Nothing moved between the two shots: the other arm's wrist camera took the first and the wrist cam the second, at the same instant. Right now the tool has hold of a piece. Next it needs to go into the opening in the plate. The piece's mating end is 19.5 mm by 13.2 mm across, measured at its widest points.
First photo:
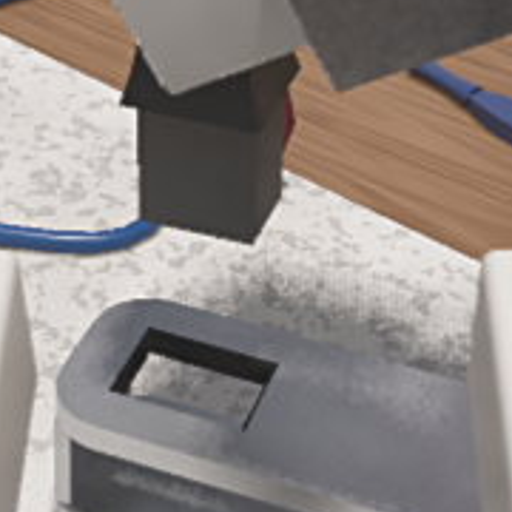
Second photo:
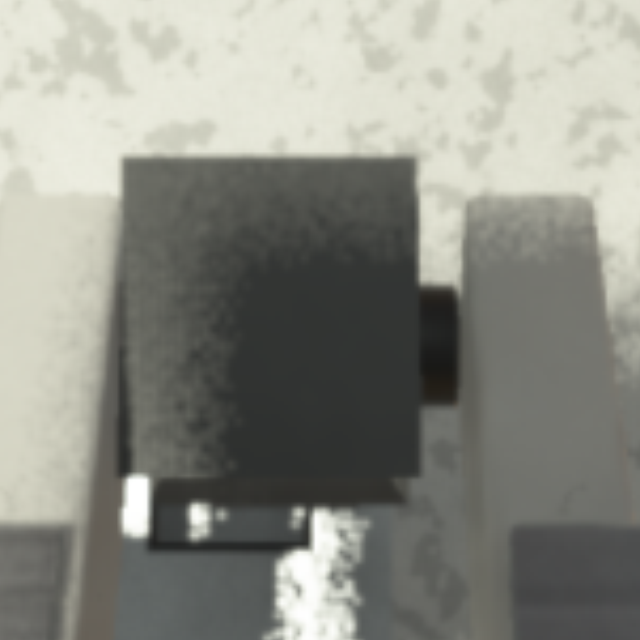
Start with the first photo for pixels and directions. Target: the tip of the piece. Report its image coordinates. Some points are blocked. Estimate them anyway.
(210, 212)
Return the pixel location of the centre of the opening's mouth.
(195, 376)
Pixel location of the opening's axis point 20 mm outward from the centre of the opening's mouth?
(201, 283)
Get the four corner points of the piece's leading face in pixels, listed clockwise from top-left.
(171, 180), (277, 203), (252, 246), (142, 221)
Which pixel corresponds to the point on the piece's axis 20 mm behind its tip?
(211, 105)
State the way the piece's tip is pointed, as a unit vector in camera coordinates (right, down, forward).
[-0.03, 0.83, 0.55]
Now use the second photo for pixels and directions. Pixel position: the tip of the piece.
(286, 401)
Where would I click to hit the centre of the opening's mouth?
(230, 435)
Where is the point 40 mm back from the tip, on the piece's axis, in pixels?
(272, 331)
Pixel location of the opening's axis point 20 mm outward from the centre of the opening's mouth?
(220, 423)
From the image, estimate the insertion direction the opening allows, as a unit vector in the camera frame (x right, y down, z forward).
[0.00, 0.23, 0.97]
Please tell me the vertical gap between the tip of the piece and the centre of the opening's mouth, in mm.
29 mm
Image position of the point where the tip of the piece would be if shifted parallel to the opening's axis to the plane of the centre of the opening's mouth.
(292, 421)
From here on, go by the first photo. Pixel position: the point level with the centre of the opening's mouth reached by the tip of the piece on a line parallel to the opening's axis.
(200, 350)
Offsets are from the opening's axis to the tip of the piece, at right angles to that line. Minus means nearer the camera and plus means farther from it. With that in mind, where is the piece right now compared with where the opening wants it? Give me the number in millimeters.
+7 mm
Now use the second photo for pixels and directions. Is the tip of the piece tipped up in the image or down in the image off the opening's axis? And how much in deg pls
down, 3.1 degrees
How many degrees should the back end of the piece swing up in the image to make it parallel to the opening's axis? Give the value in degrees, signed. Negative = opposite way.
-3.1
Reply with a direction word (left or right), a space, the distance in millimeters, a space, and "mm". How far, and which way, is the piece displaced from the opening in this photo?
right 7 mm
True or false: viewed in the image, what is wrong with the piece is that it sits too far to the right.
True
